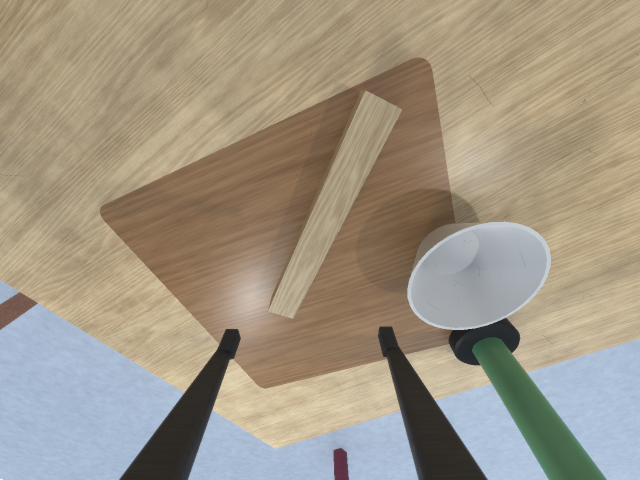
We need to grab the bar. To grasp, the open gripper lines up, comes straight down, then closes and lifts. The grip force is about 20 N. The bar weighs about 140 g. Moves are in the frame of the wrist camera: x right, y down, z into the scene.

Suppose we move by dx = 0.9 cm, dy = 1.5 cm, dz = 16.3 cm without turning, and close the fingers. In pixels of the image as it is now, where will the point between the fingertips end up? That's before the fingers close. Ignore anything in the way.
(321, 295)

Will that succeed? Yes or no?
No

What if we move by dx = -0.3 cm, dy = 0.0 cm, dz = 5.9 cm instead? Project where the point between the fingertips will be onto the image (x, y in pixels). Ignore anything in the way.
(308, 306)

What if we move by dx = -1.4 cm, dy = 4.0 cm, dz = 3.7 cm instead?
(292, 366)
